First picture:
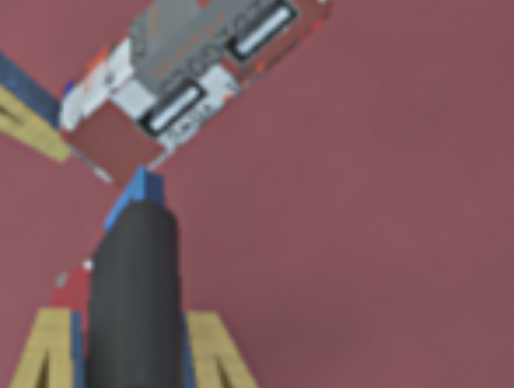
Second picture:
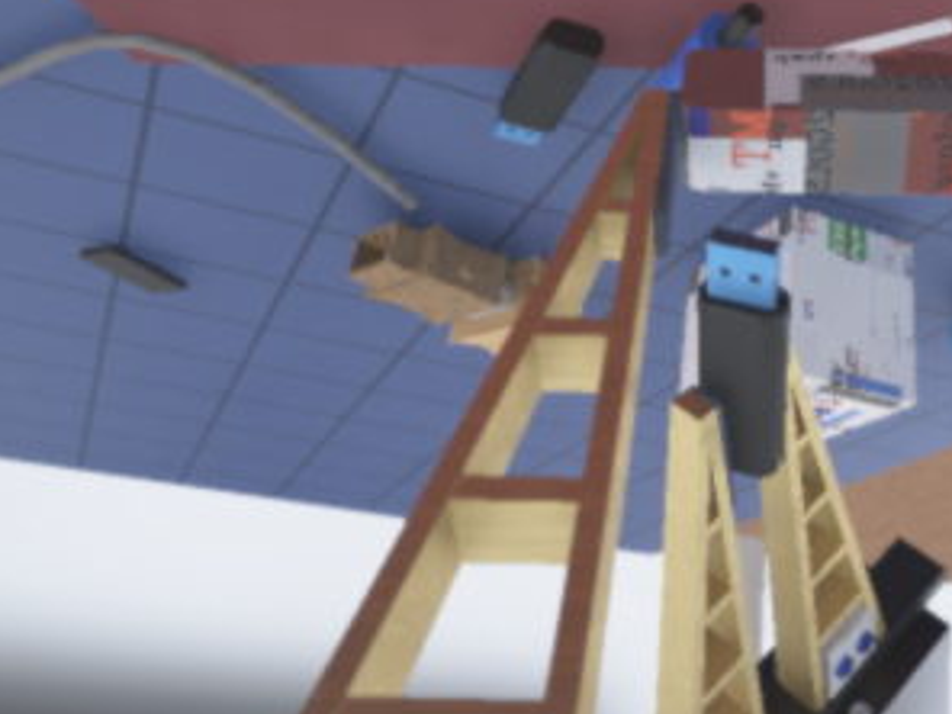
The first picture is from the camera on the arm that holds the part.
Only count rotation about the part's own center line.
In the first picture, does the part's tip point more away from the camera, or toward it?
Away
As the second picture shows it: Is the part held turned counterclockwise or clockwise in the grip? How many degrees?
24.6° counterclockwise
